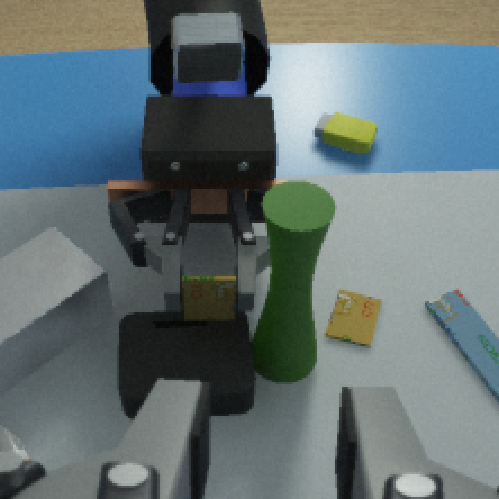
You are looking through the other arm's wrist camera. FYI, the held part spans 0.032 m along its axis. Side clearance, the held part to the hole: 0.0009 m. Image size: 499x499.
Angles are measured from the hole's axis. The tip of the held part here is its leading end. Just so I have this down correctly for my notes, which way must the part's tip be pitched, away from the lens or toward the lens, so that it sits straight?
Toward
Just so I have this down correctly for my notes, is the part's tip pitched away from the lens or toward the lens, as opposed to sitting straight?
Away
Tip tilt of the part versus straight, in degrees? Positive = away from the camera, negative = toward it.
+4°
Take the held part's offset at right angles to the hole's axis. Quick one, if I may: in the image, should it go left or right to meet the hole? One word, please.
left
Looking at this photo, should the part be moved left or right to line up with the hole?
It should be moved left.
